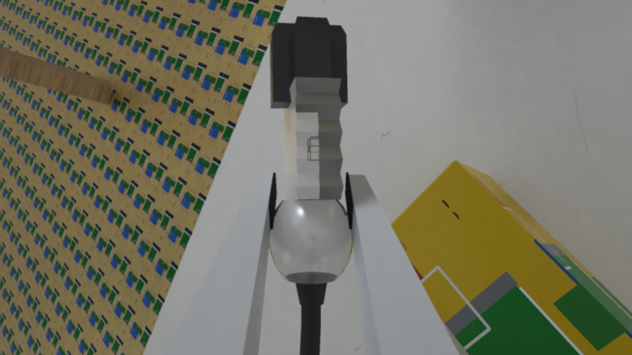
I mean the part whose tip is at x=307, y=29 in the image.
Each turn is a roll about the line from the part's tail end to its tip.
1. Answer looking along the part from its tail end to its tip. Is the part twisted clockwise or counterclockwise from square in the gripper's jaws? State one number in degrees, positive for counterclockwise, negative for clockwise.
-9

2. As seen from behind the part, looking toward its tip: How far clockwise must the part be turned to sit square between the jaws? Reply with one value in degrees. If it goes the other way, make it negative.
-9

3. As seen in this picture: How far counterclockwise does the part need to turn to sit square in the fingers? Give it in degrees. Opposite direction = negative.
9

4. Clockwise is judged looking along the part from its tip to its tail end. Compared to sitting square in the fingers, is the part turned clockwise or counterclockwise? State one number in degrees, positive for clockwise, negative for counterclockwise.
-9
